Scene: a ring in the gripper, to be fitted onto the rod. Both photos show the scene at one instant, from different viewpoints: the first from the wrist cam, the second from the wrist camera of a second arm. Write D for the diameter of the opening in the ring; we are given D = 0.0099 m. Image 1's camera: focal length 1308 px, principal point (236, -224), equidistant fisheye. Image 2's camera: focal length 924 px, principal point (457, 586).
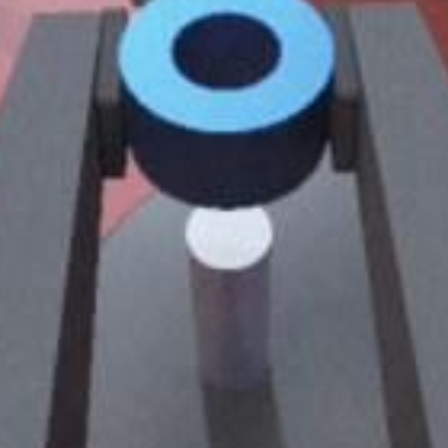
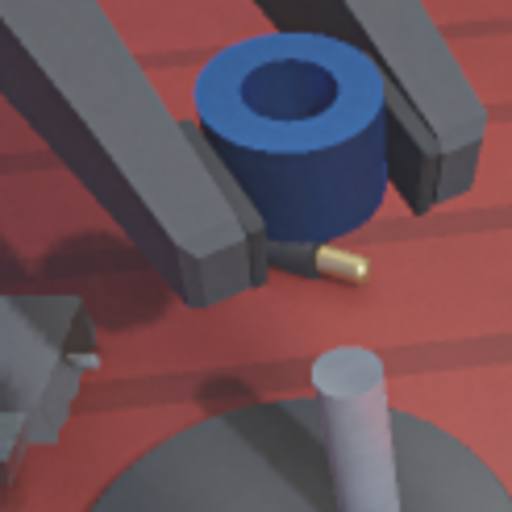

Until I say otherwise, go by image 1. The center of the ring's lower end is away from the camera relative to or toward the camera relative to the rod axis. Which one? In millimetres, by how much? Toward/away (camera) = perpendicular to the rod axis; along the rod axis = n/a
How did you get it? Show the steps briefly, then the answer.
Image 1: bottom at (228, 133), rod at (228, 232)
Image 2: bottom at (301, 186), rod at (347, 371)
Let g be the gap along the axis, d the offset away from image 1's camera, and s the offset to the right in image 1
s ≈ 0.2 mm
In image 1 it looks 9.3 mm out along the axis: 0.49 g + 0.87 d = 9.3
In image 2 it looks 20.4 mm out along the axis: 0.73 g - 0.62 d - 0.29 s = 20.4
Solving: g = 25.1 mm, d = -3.4 mm
So: toward, 3.4 mm
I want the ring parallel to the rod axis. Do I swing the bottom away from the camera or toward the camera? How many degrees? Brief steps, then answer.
If it were straight, the ring would be seen about 34° from end-on
It's seen about 40° from end-on
Its top leans 40 - 34 = 6° away from the camera, so its bottom points toward the camera
So: away, 6 deg
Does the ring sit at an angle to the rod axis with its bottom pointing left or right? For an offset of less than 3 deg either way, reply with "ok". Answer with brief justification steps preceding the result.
Bottom at (228, 133)
10 mm back along its center line: (226, 61)
If it were straight, that would be at (226, 70)
The difference has a component of 0.3 px right
At about 11.35 px/mm, that's 0.3 / 11.35 = 0.0 mm
Its top leans asin(0.0 / 10) = 0° that way
So: ok
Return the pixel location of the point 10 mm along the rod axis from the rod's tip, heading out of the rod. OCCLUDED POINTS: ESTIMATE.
(227, 185)
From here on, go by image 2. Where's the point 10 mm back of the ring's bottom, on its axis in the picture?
(291, 102)
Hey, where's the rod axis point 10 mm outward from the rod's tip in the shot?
(337, 311)
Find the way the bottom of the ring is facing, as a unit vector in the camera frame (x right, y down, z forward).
[-0.04, 0.46, 0.89]
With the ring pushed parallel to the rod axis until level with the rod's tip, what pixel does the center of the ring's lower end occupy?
(332, 357)
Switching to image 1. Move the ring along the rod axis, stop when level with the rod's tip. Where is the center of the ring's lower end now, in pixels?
(231, 260)
